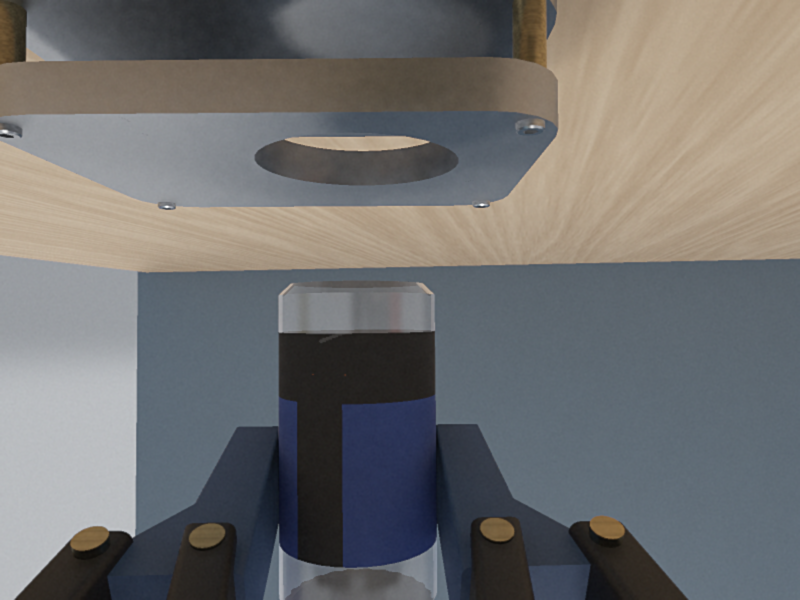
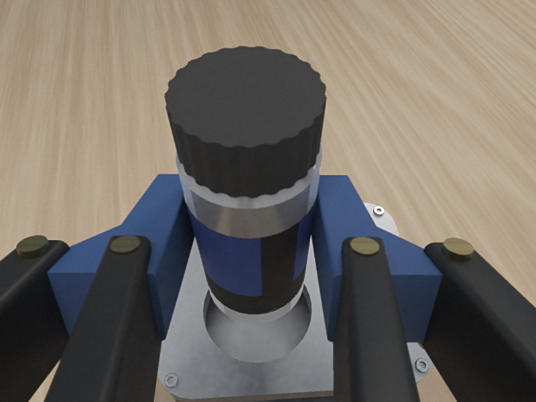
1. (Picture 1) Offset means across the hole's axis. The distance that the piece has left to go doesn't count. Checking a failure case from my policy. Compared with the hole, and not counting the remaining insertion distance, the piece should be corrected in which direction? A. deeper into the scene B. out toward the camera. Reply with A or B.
A
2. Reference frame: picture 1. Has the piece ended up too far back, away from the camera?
No
